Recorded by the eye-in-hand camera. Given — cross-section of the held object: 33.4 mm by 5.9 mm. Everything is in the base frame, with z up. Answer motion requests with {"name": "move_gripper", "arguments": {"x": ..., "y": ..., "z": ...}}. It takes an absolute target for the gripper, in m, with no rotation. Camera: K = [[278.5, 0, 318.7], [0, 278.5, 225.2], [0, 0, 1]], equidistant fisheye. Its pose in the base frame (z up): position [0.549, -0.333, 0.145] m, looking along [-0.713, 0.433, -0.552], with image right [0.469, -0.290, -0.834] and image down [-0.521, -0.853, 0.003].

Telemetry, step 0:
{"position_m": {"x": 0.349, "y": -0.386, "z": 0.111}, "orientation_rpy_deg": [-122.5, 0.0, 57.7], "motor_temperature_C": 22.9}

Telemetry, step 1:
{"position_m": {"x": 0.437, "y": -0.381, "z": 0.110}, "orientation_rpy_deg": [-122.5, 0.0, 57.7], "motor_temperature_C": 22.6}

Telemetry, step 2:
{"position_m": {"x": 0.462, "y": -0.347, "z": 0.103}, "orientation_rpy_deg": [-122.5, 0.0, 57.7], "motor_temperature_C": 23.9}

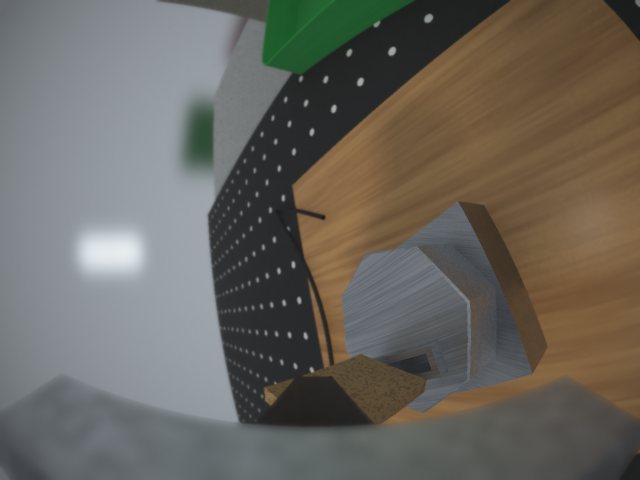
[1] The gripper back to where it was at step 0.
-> {"name": "move_gripper", "arguments": {"x": 0.349, "y": -0.386, "z": 0.111}}

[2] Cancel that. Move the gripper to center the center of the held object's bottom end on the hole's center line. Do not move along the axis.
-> {"name": "move_gripper", "arguments": {"x": 0.464, "y": -0.347, "z": 0.103}}

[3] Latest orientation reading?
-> [-122.5, 0.0, 57.7]
